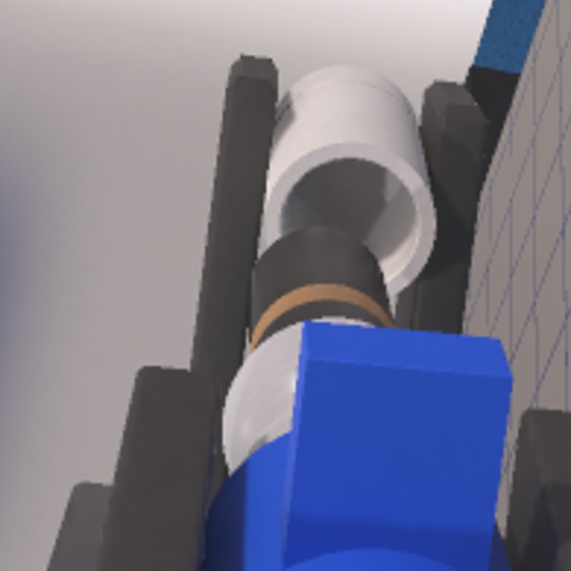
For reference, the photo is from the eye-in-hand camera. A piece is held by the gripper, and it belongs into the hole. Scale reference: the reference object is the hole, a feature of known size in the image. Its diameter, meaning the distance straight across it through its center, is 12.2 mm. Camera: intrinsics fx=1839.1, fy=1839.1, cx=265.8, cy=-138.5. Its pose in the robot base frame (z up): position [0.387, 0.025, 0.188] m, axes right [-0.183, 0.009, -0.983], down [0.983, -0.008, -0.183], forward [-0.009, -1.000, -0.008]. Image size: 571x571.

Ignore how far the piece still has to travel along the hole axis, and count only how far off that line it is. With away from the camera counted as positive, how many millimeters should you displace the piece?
2 mm

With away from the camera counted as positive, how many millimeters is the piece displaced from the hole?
-2 mm

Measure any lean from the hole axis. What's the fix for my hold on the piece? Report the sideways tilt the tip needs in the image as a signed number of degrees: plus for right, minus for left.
2.4°

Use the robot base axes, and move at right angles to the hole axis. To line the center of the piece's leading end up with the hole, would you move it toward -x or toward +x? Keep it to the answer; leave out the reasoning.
+x

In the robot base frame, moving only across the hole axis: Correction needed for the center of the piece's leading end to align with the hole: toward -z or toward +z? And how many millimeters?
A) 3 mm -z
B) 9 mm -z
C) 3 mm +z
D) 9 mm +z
A

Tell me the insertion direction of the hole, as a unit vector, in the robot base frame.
[-0.17, -0.99, 0.00]

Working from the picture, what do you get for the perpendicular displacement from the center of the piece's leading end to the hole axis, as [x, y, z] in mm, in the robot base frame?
[1.6, -0.3, -3.4]
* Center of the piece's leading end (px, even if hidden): (316, 290)
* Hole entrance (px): (350, 224)
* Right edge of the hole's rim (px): (418, 222)
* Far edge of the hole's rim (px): (352, 289)
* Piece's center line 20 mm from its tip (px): (330, 405)
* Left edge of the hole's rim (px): (281, 227)
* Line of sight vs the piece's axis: 22.4°
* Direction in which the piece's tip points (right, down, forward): [-0.02, -0.16, 0.99]
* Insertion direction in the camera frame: [0.02, -0.15, 0.99]

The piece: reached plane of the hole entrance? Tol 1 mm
No
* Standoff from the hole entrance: 21 mm
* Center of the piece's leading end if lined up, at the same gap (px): (355, 317)
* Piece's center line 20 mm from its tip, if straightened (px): (318, 404)
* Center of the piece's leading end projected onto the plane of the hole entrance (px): (316, 200)
